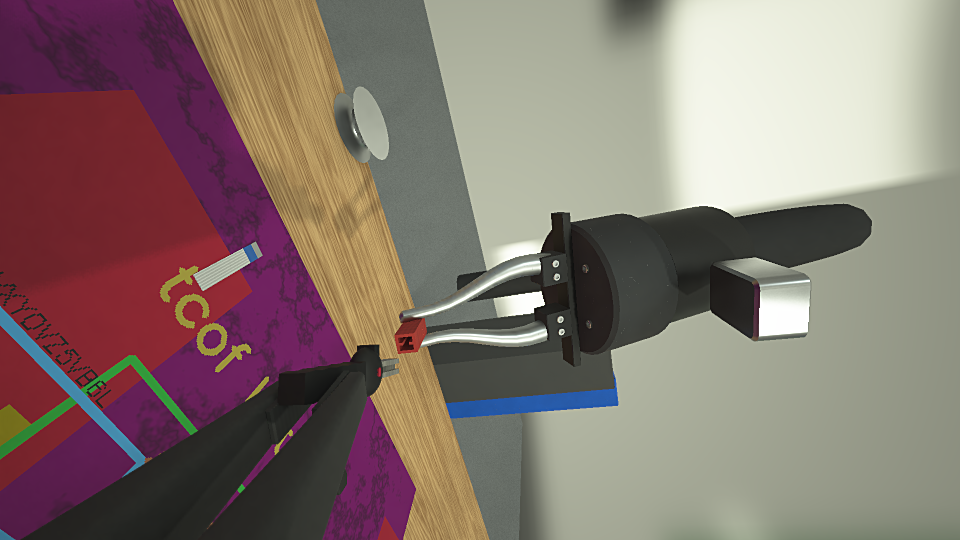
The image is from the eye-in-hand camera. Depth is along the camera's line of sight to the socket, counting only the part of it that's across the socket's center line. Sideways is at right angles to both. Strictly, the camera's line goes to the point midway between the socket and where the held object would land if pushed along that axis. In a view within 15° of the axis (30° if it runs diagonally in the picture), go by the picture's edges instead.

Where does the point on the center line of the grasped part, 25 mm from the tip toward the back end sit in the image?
x=363, y=372

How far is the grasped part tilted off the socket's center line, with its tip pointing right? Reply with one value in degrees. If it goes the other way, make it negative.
18.5

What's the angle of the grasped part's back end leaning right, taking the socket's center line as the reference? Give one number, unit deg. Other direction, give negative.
-18.5

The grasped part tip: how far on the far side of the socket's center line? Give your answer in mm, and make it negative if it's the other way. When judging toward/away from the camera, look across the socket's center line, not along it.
-1

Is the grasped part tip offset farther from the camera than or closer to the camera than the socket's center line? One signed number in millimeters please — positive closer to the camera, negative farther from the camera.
1

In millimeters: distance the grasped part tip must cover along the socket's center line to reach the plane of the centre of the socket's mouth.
24 mm

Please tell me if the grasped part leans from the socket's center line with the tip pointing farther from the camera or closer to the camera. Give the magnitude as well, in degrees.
15.1° farther

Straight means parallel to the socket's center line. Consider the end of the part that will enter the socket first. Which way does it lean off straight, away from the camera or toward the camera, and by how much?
Away from the camera, 15.1°

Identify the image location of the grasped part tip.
x=392, y=365

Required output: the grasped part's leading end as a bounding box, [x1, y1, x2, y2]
[385, 358, 399, 373]

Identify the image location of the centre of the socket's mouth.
x=405, y=343

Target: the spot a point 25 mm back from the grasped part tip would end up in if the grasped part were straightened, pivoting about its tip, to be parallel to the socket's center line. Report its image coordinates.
x=373, y=399

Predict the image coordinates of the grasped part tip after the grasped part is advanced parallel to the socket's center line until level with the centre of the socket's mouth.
x=406, y=342

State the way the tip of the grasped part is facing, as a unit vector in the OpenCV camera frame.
[0.19, 0.16, 0.97]
